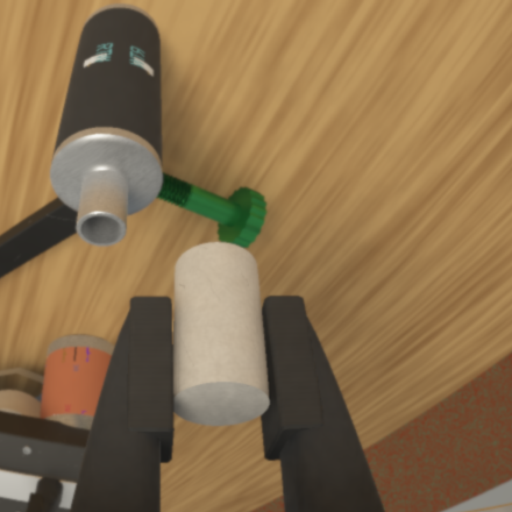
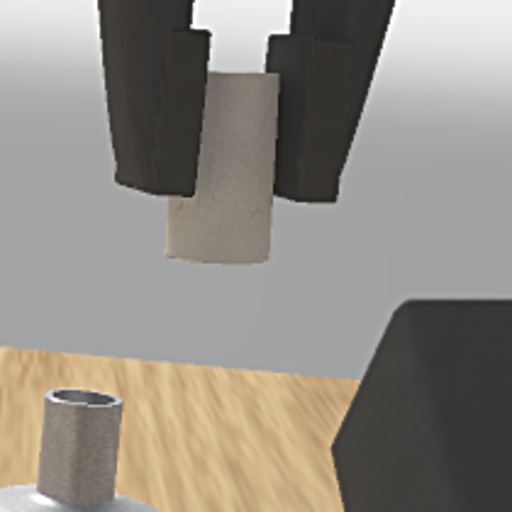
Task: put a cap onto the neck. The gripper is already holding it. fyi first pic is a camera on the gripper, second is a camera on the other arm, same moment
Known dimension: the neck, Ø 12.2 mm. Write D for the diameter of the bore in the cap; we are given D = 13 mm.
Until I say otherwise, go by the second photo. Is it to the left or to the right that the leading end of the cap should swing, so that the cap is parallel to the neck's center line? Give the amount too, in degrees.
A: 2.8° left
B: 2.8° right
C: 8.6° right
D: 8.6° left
A
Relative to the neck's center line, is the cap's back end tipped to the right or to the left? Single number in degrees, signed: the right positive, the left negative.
-2.8
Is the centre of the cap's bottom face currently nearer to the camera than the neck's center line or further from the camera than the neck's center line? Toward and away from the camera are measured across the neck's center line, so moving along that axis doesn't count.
Further
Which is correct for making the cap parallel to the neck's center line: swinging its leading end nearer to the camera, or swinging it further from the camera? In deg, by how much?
Further, 0.5°
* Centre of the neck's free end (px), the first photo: [101, 230]
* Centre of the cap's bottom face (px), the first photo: [216, 269]
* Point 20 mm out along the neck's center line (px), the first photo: [95, 296]
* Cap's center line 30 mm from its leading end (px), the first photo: [220, 403]
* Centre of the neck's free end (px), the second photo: [83, 397]
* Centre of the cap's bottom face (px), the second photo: [216, 258]
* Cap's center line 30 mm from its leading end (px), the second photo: [226, 74]
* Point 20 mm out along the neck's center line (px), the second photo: [95, 271]
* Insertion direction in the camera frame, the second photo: [-0.07, 0.99, 0.13]
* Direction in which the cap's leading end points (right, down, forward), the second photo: [-0.02, 0.99, 0.11]
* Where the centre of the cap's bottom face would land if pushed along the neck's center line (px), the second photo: [203, 385]
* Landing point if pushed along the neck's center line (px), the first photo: [209, 196]
